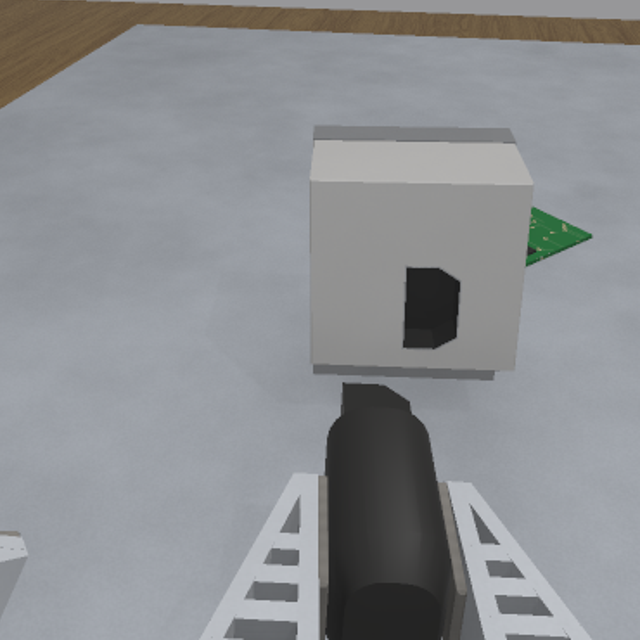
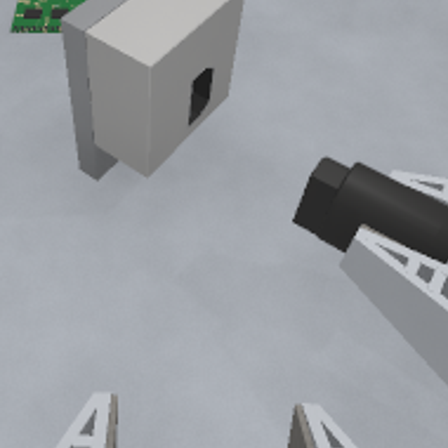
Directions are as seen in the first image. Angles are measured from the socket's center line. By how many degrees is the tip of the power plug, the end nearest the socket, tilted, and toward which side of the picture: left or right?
2° to the left
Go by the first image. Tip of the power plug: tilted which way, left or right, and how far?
2° to the left
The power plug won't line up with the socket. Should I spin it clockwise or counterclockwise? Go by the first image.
Spin it 3° counterclockwise.
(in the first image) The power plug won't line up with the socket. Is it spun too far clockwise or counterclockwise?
It's spun 3° too far clockwise.
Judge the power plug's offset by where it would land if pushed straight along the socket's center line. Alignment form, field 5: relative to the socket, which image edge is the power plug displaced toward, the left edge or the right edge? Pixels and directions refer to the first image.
Left edge
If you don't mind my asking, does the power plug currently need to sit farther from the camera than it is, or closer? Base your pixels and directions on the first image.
farther
